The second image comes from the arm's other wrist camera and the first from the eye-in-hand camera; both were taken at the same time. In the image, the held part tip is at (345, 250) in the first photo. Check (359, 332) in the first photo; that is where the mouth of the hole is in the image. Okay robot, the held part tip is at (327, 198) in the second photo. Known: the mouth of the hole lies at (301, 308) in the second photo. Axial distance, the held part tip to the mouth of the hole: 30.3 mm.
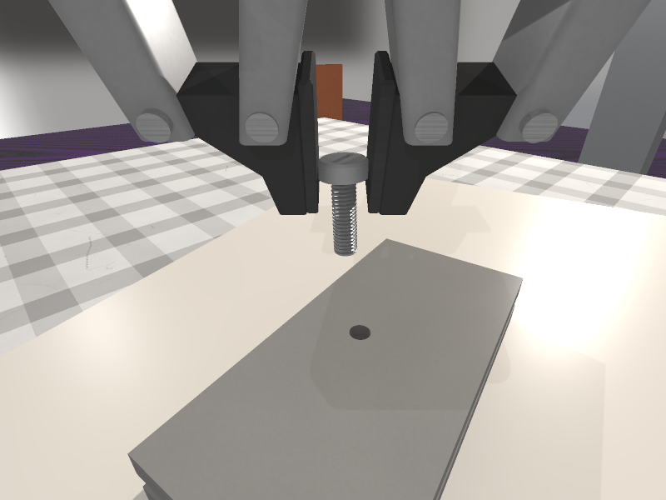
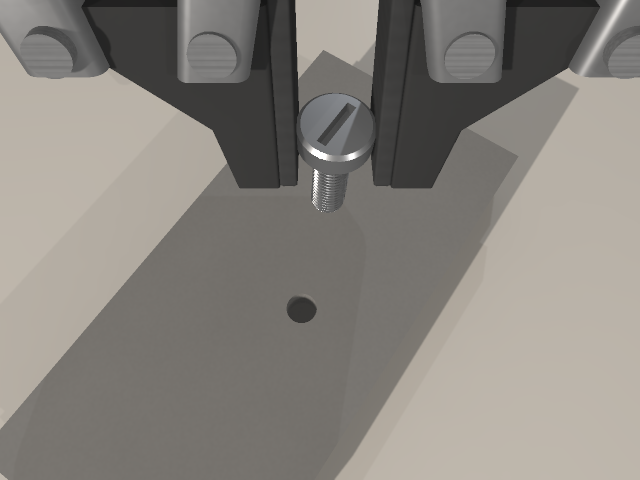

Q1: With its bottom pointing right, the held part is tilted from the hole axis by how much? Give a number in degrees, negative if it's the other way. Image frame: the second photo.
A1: -2

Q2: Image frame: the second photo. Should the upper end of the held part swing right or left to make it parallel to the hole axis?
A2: left

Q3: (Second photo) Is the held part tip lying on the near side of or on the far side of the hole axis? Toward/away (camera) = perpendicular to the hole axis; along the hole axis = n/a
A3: far side

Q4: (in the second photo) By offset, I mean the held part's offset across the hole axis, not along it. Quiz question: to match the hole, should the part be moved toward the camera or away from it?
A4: Toward it
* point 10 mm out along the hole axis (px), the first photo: (361, 302)
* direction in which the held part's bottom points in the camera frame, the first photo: [0.04, 0.87, 0.49]
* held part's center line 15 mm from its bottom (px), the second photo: (334, 145)
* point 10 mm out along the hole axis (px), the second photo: (299, 293)
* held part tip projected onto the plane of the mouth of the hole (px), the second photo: (325, 266)
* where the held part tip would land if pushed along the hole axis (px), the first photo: (343, 355)
